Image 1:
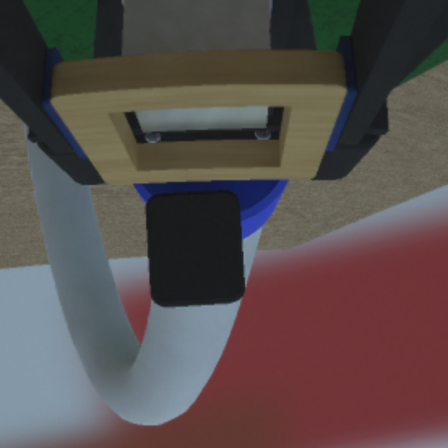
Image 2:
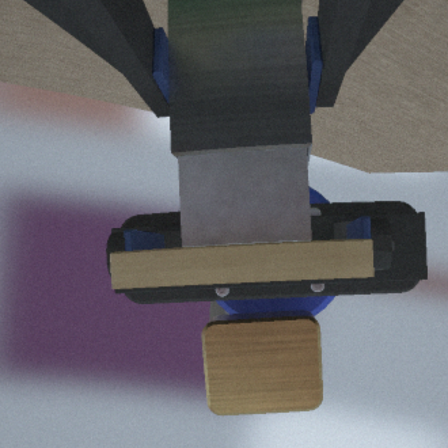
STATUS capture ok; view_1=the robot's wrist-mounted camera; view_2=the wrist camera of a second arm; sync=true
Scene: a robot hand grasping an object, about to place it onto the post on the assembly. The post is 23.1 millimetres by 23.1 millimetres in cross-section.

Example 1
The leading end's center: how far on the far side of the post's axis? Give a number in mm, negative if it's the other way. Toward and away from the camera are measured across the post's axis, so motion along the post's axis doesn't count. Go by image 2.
-2.1

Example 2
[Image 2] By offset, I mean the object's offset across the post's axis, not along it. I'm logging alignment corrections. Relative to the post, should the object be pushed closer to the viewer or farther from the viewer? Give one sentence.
It should be pushed farther from the viewer.
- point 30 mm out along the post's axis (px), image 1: (202, 274)
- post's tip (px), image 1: (200, 103)
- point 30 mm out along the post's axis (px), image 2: (258, 391)
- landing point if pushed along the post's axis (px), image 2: (248, 244)
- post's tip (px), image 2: (251, 244)
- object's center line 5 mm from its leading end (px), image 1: (204, 136)
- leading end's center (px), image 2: (248, 246)
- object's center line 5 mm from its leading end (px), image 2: (249, 272)

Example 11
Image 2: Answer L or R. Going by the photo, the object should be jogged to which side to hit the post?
R

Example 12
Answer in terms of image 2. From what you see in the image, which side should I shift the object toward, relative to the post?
The right

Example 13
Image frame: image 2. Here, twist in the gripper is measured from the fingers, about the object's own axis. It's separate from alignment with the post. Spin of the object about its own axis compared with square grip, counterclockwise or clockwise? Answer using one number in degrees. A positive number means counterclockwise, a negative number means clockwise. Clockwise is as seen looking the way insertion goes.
0
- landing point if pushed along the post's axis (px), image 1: (203, 108)

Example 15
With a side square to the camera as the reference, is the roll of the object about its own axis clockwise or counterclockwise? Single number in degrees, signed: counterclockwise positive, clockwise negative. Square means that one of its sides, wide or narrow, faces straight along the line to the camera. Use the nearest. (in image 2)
5

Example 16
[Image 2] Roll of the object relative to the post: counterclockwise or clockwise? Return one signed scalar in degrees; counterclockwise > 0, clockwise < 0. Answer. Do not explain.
0
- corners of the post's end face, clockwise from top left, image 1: (120, 76), (271, 70), (266, 128), (143, 132)
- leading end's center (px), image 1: (203, 110)
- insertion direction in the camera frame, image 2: [-0.05, -0.99, -0.10]
